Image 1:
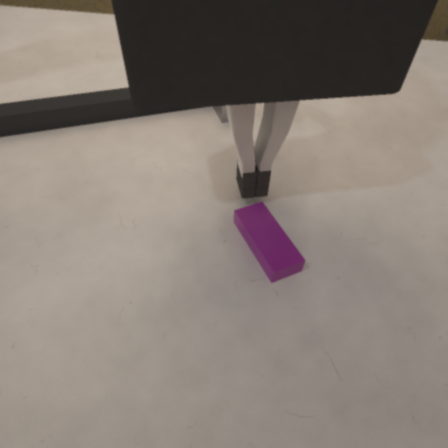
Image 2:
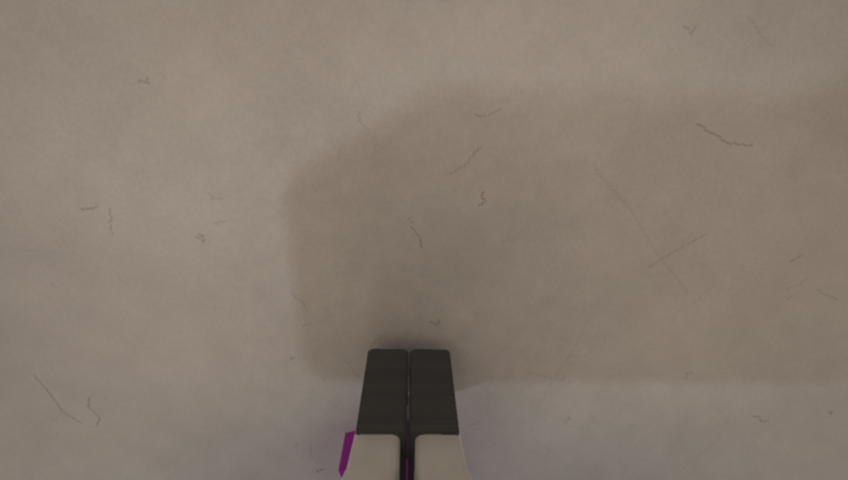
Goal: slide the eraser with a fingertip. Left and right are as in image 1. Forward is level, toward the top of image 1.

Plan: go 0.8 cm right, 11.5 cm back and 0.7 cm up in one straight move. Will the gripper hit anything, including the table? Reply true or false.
true
